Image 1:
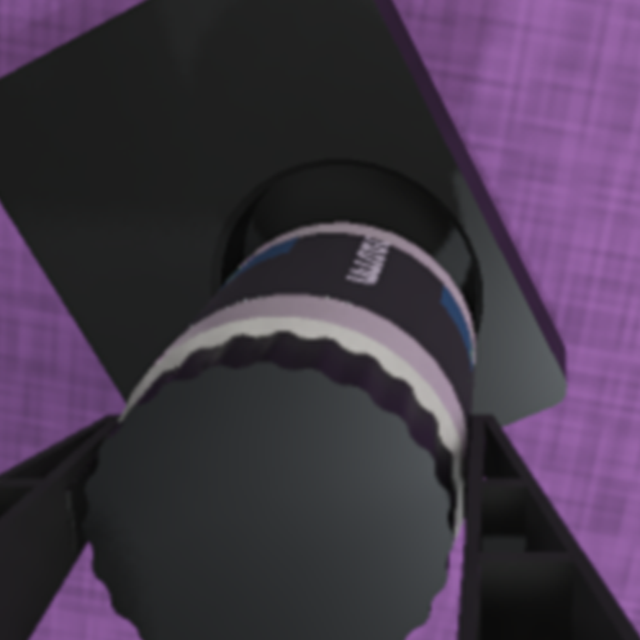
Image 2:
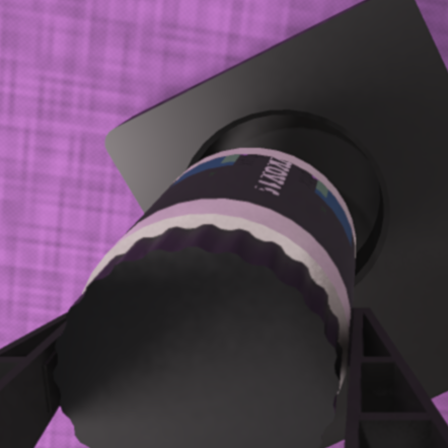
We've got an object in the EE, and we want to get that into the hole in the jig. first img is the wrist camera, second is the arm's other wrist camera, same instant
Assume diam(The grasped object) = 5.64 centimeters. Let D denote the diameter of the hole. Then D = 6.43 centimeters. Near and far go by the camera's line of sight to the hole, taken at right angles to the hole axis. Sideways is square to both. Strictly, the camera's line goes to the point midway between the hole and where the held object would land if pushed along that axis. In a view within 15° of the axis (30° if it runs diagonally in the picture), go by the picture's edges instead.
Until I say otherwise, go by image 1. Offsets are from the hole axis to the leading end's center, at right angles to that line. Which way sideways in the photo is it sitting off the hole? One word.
right

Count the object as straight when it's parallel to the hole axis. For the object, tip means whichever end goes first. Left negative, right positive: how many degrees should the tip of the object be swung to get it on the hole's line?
2°

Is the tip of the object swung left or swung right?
It's swung left.

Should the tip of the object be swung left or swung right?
It should be swung right.

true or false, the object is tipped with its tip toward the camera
false

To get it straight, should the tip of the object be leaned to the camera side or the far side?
Lean it 3° to the camera side.

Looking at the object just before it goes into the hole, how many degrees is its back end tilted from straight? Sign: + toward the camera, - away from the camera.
+3°
